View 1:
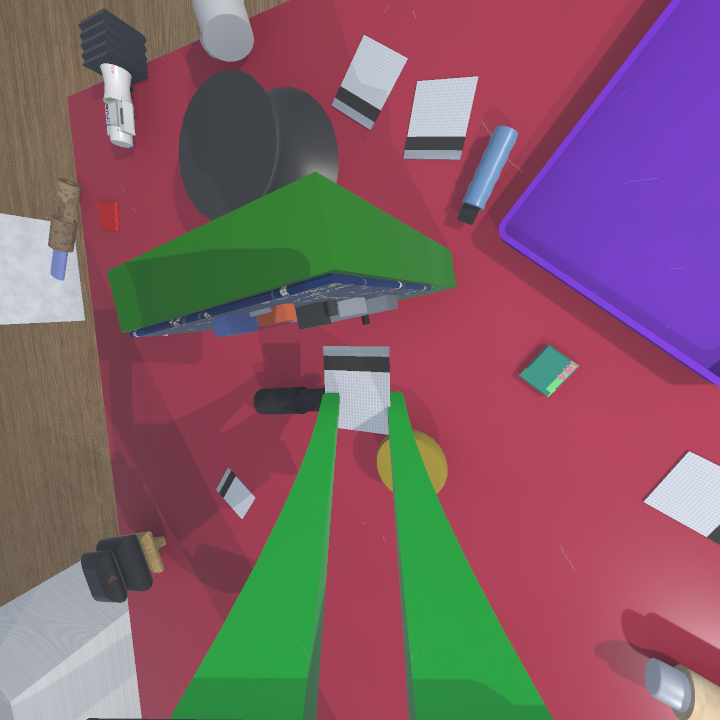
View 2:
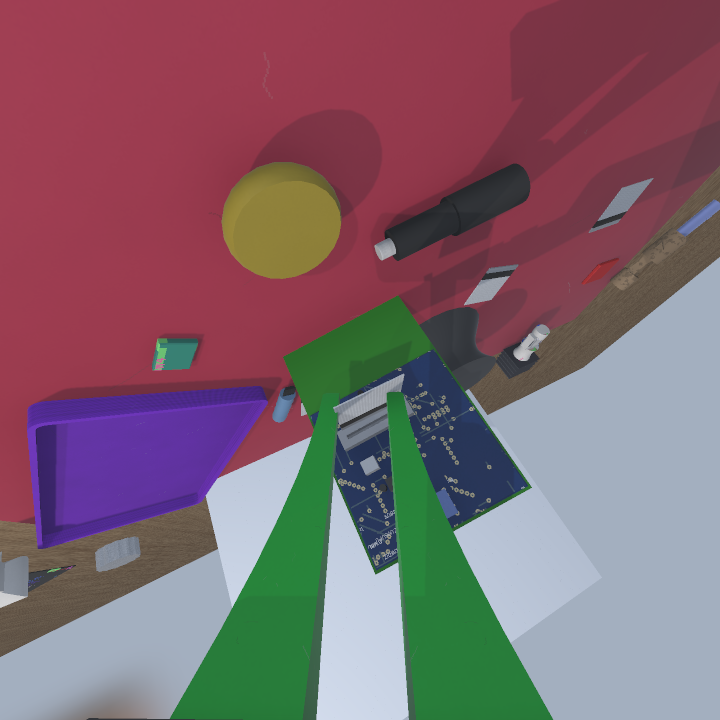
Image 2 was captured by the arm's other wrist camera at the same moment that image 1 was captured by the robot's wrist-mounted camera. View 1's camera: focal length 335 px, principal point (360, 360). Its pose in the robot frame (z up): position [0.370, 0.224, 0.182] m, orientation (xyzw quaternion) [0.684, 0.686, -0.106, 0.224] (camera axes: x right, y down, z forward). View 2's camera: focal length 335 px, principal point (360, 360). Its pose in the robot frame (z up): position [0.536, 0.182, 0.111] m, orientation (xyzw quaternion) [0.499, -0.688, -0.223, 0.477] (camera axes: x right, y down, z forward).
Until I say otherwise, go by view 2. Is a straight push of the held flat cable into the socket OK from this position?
No. Tilt the held flat cable's back end 9.0° left, pivoting on its leading end. Then slide it straight in.

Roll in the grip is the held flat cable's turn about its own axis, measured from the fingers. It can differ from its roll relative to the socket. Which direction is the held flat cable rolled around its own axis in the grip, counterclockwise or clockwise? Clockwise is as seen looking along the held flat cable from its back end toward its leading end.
Counterclockwise
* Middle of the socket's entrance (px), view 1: (348, 318)
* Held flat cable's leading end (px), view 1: (354, 346)
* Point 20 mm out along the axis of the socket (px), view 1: (357, 367)
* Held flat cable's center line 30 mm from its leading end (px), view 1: (356, 419)
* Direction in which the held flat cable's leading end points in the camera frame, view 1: [-0.03, -0.99, -0.10]
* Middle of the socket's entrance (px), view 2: (374, 422)
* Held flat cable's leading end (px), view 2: (370, 415)
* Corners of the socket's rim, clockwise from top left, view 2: (346, 435), (400, 405), (402, 409), (348, 439)
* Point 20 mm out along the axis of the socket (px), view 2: (367, 411)
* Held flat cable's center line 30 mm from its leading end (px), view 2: (369, 394)
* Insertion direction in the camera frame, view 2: [0.19, 0.40, 0.89]
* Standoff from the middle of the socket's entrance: 11.4 mm
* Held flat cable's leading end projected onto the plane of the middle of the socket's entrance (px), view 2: (374, 421)
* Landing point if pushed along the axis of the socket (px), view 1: (349, 317)

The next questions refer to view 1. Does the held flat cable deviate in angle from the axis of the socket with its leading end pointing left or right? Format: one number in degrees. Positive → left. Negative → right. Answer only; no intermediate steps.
-8.9

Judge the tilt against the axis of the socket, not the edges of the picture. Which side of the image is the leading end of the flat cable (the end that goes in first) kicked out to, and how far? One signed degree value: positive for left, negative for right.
-8.9°
